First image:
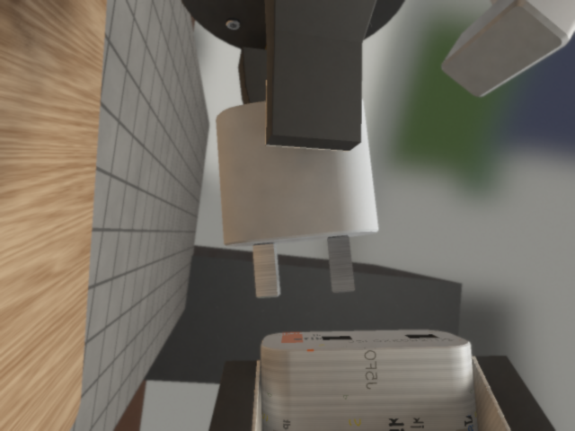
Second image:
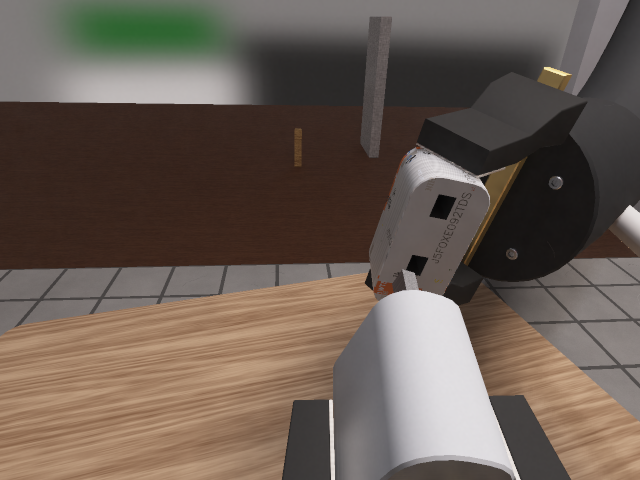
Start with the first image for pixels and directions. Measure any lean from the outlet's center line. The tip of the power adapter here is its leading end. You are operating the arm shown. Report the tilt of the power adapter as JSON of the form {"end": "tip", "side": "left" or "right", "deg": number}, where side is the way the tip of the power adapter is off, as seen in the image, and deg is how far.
{"end": "tip", "side": "right", "deg": 3.5}
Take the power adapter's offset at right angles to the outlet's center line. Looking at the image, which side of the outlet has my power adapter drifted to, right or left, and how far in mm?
Left, 19.5 mm
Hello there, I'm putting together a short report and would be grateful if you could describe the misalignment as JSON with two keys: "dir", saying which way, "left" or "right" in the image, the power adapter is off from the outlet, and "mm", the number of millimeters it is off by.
{"dir": "left", "mm": 19.5}
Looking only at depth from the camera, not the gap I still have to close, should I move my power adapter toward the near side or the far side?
Toward the near side.
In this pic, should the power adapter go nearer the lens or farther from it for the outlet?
Nearer
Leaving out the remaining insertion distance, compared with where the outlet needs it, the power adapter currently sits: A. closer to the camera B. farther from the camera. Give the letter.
B
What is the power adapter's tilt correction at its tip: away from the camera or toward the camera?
The tip needs 1.8° toward the camera.
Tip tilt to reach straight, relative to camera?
1.8° toward the camera.
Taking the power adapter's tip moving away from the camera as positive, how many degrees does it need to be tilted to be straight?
-1.8°
